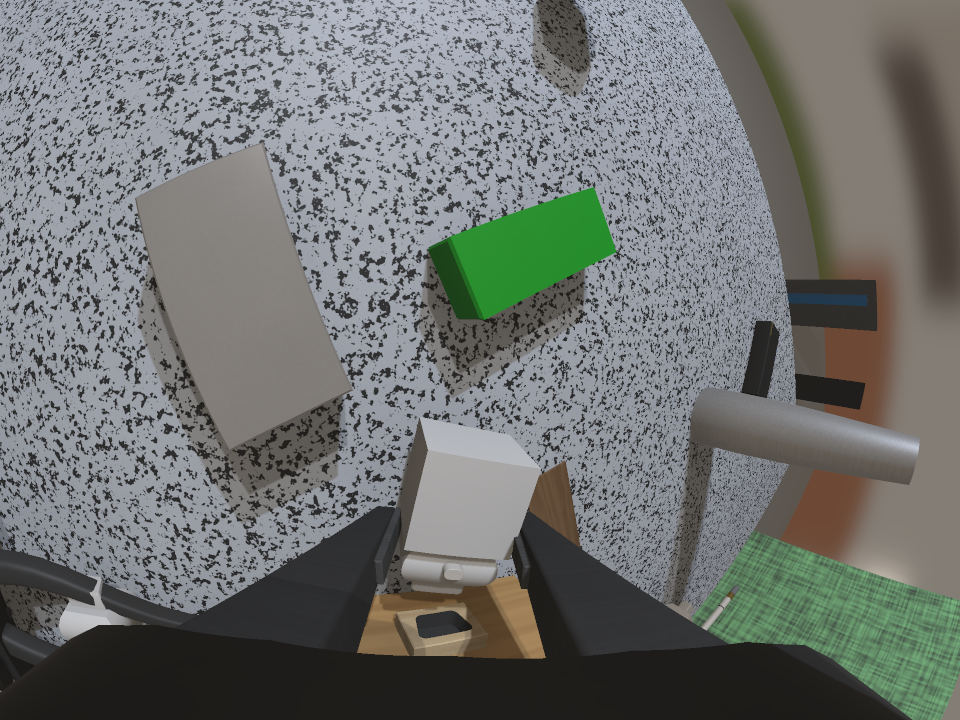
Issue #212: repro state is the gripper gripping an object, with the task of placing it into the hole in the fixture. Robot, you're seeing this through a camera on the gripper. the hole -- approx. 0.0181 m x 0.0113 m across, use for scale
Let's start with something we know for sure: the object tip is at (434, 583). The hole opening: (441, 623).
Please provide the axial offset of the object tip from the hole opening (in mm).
11.2 mm
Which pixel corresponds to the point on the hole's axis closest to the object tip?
(444, 598)
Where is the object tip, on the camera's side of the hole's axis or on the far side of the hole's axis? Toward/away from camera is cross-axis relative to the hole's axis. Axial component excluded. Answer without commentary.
far side
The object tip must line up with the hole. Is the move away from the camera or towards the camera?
towards
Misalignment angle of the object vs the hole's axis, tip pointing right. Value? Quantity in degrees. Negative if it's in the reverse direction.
-6.6
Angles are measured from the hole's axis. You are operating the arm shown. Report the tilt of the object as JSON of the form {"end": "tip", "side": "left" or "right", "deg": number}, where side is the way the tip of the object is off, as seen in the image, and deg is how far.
{"end": "tip", "side": "left", "deg": 6.6}
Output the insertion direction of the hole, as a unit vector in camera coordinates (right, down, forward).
[-0.15, 0.99, 0.02]
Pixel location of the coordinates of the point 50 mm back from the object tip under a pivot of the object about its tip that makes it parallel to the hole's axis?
(453, 441)
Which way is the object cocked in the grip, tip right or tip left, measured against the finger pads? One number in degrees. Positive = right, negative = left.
-12.2
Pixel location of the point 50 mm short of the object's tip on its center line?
(473, 447)
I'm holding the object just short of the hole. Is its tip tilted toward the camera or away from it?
Away from the camera.
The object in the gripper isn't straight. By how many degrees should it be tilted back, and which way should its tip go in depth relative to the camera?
2.4°, tip toward the camera
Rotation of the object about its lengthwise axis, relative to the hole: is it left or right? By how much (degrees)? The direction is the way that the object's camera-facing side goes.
left, 13.8°
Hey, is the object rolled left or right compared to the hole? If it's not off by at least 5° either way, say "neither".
left
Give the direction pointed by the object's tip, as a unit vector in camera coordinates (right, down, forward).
[-0.26, 0.96, 0.06]
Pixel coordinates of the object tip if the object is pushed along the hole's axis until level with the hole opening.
(431, 608)
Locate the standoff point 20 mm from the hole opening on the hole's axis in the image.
(448, 577)
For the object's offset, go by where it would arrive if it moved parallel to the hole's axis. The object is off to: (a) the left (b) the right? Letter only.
a
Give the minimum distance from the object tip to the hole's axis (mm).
8.4 mm
